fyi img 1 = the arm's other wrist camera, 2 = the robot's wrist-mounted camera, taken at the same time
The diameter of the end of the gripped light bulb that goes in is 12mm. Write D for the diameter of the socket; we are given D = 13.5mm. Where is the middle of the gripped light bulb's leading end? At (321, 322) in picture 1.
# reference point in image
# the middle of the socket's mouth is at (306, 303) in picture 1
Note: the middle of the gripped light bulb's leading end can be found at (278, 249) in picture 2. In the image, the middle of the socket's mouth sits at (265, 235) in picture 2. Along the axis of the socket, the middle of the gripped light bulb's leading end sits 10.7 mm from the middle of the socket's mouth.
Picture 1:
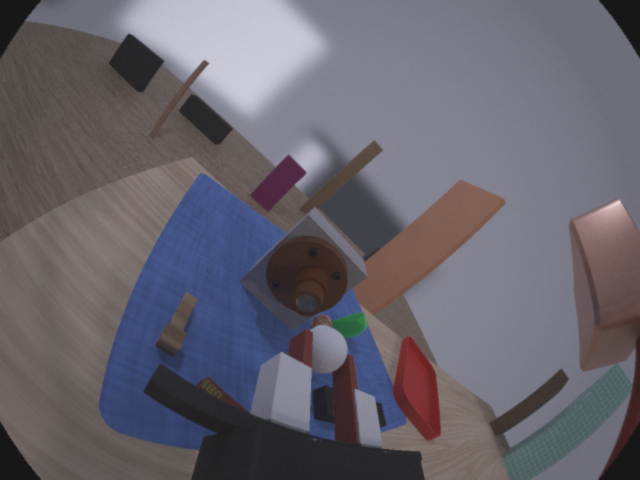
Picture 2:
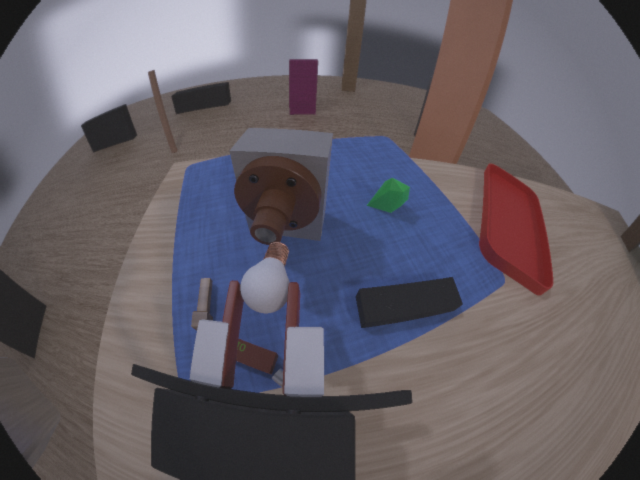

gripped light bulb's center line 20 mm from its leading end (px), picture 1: (322, 342)
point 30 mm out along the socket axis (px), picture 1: (298, 335)
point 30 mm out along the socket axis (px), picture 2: (250, 279)
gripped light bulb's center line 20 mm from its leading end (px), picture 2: (269, 277)
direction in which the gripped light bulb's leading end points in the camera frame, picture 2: [0.13, -0.68, 0.72]
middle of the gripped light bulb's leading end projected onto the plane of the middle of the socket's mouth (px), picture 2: (283, 234)
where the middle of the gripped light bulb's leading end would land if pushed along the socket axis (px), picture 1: (323, 312)
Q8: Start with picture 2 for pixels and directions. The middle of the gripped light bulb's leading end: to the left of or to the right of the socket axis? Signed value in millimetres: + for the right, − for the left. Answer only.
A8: 9.8
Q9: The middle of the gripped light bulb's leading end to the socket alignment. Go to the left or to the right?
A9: left
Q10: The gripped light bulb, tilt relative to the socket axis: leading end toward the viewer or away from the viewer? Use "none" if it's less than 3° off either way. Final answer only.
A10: away
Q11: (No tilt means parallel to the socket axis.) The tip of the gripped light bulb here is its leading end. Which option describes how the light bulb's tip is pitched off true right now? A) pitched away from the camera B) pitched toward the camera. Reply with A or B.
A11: A
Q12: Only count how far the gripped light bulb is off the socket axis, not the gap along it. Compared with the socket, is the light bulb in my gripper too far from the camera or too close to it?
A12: It's too close to the camera.
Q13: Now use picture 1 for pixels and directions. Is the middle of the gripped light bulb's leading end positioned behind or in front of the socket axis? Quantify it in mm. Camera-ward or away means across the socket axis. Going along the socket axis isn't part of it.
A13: behind, 3.9 mm
